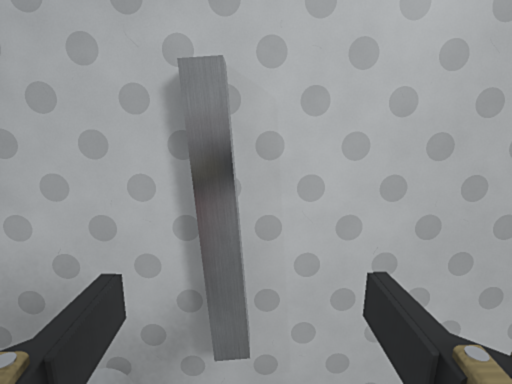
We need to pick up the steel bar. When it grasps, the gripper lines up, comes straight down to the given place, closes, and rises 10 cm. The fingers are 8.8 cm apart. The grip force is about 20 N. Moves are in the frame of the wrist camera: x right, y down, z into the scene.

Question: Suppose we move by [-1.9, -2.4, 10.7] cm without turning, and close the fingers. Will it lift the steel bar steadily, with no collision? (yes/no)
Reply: yes

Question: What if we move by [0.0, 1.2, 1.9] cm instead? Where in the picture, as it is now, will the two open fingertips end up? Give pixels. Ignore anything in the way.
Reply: [144, 307] and [348, 305]
